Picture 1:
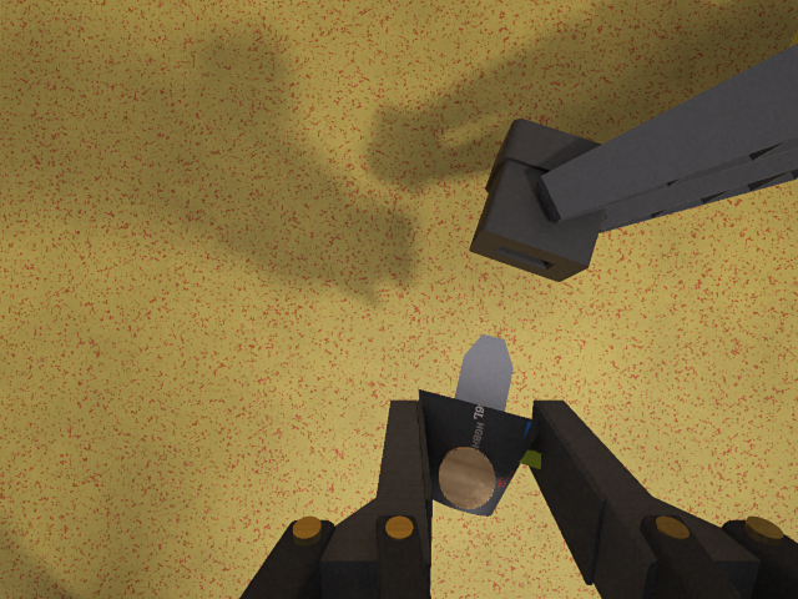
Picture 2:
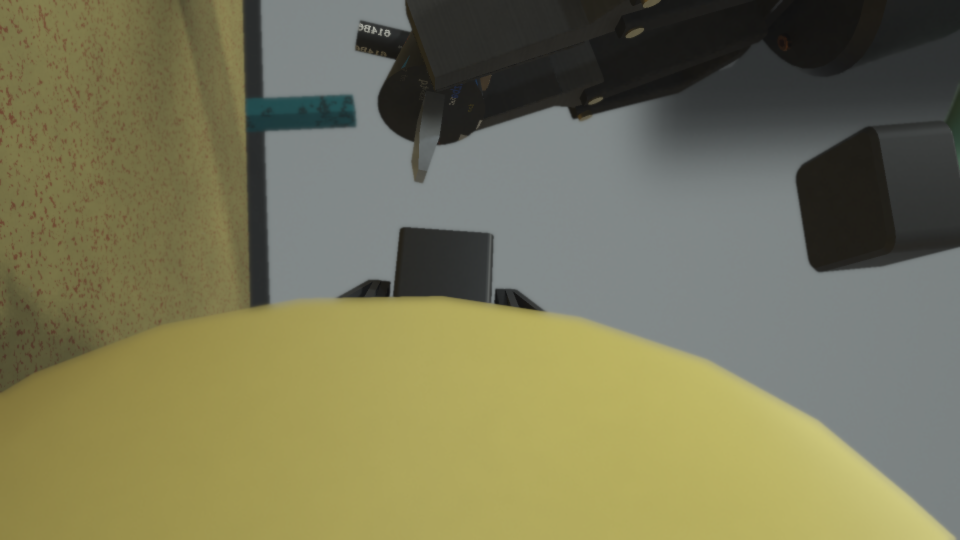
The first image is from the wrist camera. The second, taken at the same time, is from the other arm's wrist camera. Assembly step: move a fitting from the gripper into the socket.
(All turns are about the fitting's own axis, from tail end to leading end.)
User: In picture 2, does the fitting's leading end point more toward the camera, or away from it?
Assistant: toward
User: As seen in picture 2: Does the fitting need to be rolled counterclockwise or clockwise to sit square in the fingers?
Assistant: counterclockwise
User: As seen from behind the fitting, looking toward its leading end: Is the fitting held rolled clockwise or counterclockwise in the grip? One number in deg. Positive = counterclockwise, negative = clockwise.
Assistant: 8
